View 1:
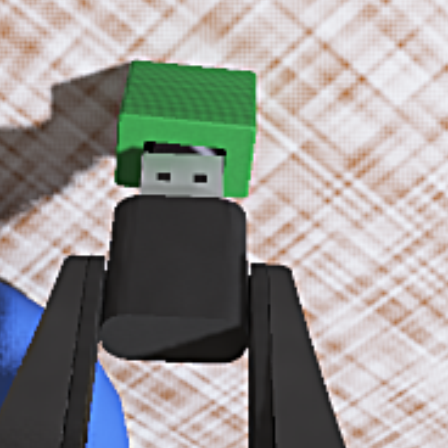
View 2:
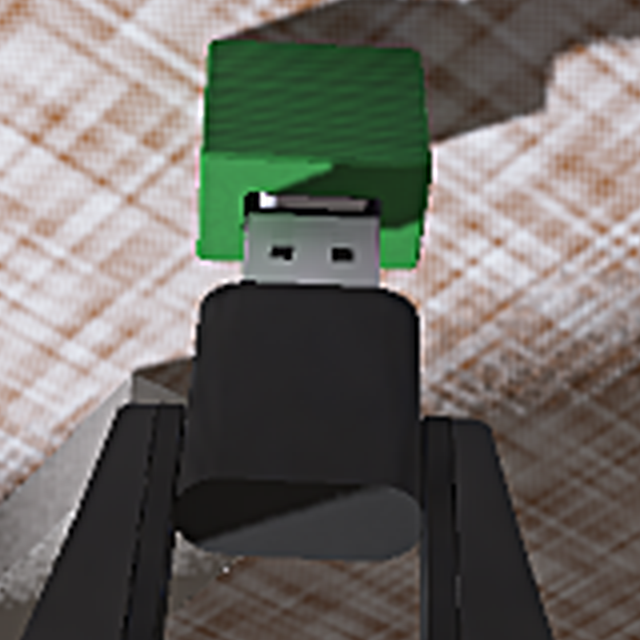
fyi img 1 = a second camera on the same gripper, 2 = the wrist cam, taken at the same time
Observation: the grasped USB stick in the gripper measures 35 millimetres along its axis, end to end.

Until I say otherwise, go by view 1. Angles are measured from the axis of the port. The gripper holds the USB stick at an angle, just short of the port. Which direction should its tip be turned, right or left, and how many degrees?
Right, 3 degrees
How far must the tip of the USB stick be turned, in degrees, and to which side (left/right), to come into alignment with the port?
3 degrees, right
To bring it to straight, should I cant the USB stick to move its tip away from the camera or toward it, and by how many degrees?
Tip away from the camera, 5°
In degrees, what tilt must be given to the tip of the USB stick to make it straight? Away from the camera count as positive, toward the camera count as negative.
+5°
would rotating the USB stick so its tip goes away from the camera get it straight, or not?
yes
